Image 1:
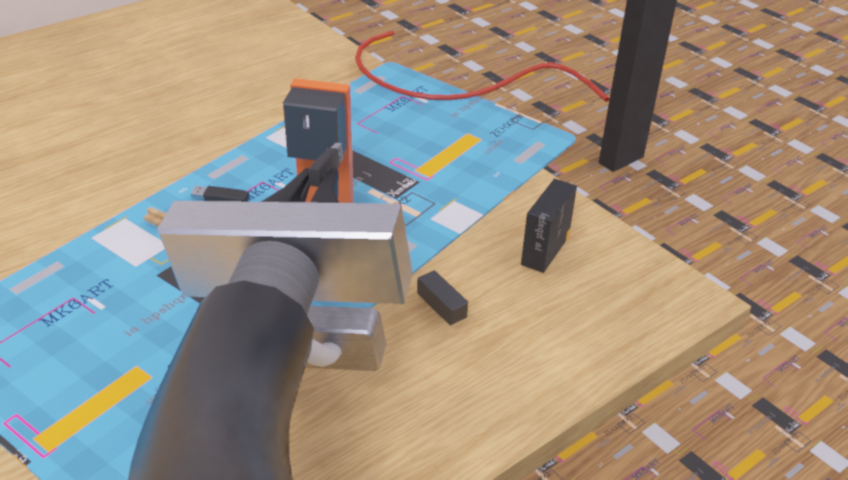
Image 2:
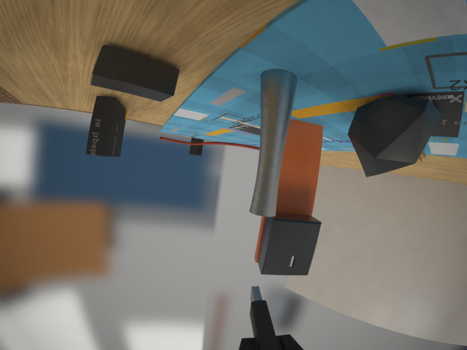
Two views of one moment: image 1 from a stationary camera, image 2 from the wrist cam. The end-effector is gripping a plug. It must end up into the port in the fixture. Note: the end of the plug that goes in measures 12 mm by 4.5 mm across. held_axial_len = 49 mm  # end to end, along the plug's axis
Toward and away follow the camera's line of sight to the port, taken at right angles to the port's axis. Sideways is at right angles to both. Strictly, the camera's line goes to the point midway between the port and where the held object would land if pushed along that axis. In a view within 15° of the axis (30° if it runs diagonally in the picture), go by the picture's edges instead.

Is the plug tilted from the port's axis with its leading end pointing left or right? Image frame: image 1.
right
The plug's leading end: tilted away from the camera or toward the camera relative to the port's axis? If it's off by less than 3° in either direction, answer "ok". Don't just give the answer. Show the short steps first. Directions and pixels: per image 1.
Leading end at (339, 150)
30 mm back along its center line: (324, 167)
If it were straight, that would be at (328, 174)
The difference has a component of 4.5 px toward the camera
At about 1.16 px/mm, that's 4.5 / 1.16 = 3.9 mm
Its back end leans asin(3.9 / 30) = 7° that way, so its leading end points away from the camera
Answer: away
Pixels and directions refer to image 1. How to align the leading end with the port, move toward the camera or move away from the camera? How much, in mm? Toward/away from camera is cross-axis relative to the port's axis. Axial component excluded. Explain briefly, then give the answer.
Image 1: leading end at (339, 150), port at (306, 121)
Image 2: leading end at (254, 292), port at (293, 262)
Let g be the gap along the axis, d the offset away from image 1's camera, and s the offset to the right in image 1
s ≈ 30.7 mm
In image 1 it looks 6.4 mm out along the axis: 0.59 g + 0.81 d - 0.03 s = 6.4
In image 2 it looks 4.0 mm out along the axis: 0.56 g - 0.34 d - 0.76 s = 4.0
Solving: g = 37.6 mm, d = -18.4 mm
Answer: 18.4 mm away
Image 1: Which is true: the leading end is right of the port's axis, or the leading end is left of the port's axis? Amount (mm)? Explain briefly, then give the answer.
Leading end at (339, 150), port at (306, 121)
Gap along the axis ≈ 37.8 mm
Pushed straight in, it lands at (352, 123)
Its miss has a component of 42.0 px right
Scale that way ≈ 1.37 px/mm
Offset = 42.0 / 1.37 = 30.7 mm
Answer: 30.7 mm right
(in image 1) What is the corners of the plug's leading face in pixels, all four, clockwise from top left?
(335, 142), (341, 143), (343, 159), (337, 158)
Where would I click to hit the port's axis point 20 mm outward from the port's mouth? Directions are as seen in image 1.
(298, 136)
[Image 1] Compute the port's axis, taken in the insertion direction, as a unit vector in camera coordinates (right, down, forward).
[0.18, -0.61, 0.77]
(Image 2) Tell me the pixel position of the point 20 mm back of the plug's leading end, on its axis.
(260, 318)
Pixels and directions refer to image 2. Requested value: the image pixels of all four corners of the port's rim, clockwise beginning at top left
(292, 255), (297, 255), (294, 268), (288, 268)
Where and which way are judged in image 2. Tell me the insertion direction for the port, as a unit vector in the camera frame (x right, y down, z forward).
[-0.01, -0.04, 1.00]
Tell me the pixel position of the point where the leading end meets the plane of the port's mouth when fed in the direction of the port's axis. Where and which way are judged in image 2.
(249, 263)
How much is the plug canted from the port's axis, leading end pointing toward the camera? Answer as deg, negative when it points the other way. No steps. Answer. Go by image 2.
+12
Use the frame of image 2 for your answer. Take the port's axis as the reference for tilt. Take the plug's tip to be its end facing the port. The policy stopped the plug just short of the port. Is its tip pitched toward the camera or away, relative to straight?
Its tip is pitched toward the camera.
